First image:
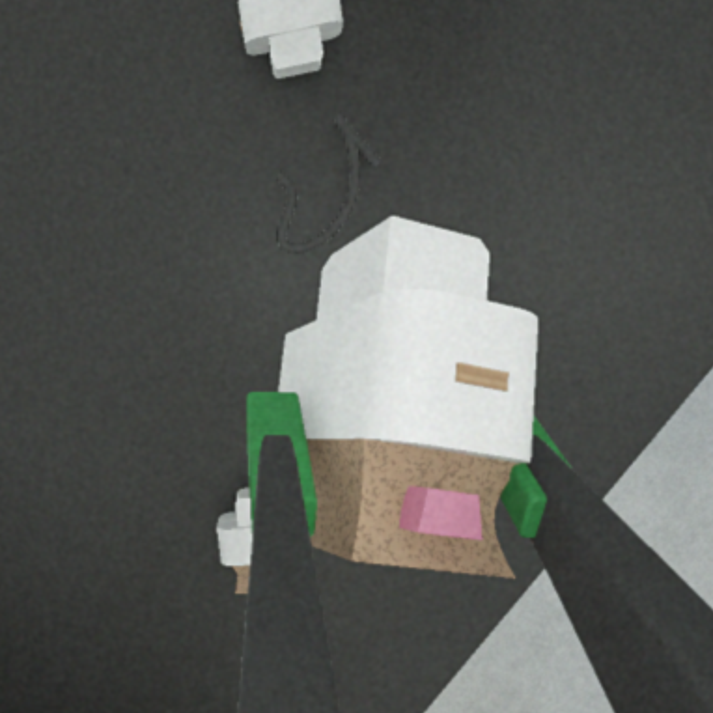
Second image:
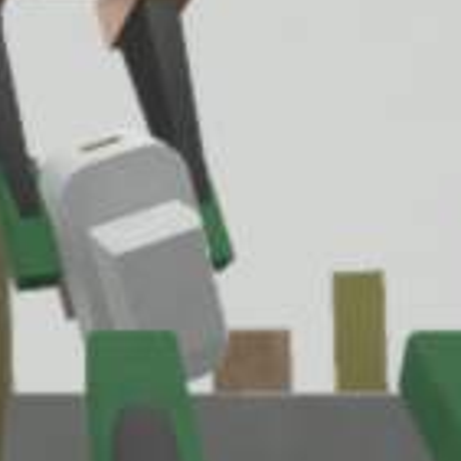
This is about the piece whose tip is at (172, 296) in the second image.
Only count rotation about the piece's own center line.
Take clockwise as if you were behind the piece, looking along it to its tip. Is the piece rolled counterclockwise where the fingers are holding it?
no

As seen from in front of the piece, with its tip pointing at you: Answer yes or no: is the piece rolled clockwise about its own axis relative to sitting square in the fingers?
no
